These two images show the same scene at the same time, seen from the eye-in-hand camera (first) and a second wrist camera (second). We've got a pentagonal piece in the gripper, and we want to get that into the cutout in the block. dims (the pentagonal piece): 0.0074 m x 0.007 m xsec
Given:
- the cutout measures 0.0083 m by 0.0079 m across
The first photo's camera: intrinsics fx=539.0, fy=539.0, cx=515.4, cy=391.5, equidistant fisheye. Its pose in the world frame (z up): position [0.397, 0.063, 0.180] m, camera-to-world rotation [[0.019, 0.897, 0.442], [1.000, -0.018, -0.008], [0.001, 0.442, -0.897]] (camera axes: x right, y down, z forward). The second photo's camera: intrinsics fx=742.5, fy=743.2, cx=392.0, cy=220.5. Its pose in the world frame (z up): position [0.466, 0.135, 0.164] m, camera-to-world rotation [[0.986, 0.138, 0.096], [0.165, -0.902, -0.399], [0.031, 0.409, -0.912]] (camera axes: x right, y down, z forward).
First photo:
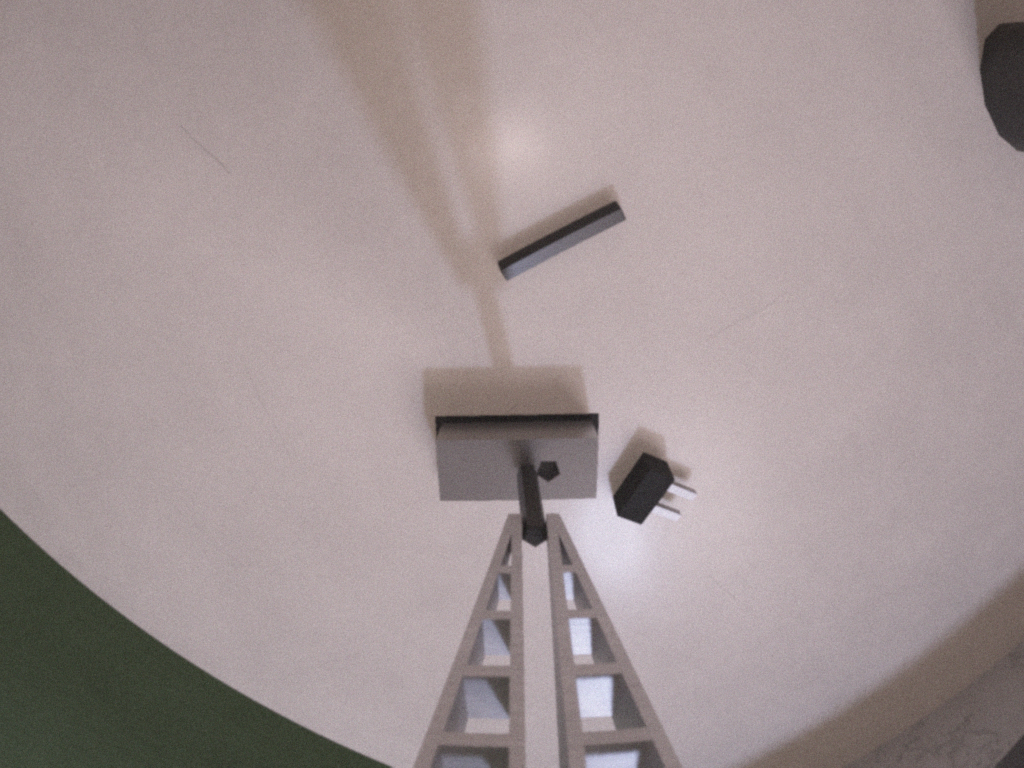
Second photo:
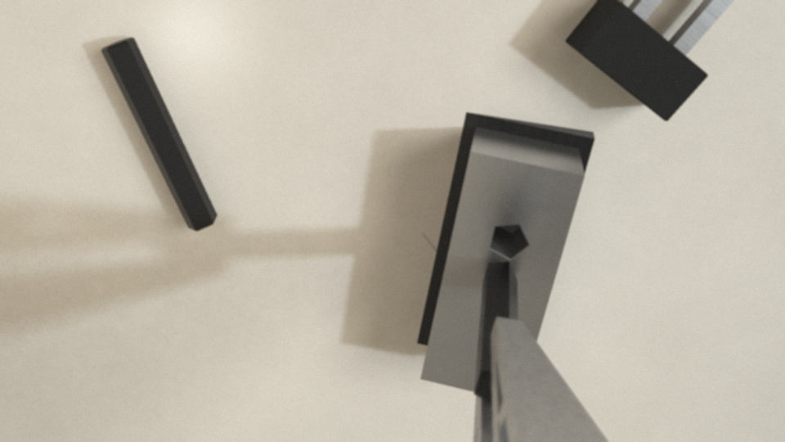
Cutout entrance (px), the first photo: (548, 470)
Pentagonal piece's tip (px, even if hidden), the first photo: (527, 472)
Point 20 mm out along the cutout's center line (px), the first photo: (551, 495)
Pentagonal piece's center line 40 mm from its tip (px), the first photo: (534, 528)
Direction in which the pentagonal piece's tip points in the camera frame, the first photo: [-0.03, -0.27, 0.96]
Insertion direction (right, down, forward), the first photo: [0.00, -0.26, 0.97]
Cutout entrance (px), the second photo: (508, 241)
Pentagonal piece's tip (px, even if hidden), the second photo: (499, 274)
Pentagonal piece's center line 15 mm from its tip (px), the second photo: (498, 305)
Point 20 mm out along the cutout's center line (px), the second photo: (506, 283)
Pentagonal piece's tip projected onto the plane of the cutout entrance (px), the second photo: (499, 272)
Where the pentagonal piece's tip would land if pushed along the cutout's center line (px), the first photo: (526, 470)
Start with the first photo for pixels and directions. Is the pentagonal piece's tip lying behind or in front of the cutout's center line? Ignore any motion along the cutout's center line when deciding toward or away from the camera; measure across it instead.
In front
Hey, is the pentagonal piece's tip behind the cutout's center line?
No
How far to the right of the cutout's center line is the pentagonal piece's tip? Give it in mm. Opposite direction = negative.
-7.5
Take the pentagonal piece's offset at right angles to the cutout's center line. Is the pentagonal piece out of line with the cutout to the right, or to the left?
left
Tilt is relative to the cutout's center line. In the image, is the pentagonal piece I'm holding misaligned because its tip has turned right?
No
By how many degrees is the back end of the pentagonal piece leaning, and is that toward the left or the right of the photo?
2°, toward the right.
